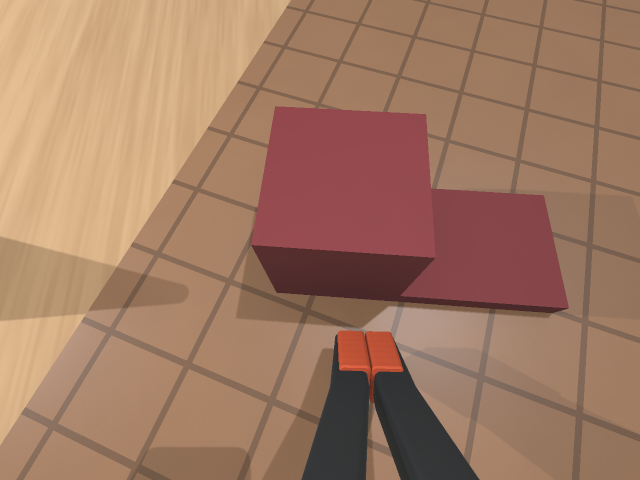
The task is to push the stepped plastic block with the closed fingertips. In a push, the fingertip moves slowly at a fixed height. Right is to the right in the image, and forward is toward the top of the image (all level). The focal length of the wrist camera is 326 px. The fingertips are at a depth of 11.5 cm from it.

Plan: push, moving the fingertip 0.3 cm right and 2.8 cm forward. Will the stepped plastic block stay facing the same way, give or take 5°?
Yes.
